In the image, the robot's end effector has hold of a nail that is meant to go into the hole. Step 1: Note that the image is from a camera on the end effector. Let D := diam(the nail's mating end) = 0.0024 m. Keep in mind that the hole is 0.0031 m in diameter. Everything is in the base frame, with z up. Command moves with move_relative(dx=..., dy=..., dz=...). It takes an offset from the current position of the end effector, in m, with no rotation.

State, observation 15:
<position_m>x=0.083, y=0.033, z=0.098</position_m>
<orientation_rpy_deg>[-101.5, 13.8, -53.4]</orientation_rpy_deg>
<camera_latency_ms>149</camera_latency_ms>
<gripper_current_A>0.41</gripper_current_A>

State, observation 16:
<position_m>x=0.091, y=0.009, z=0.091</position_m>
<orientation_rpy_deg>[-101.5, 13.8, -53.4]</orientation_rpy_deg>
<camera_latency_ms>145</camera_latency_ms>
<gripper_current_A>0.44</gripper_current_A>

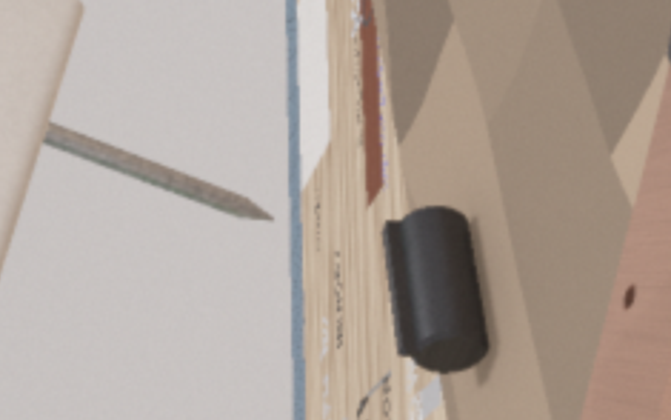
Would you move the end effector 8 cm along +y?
move_relative(dx=0.000, dy=0.080, dz=0.000)
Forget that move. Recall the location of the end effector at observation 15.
x=0.083, y=0.033, z=0.098
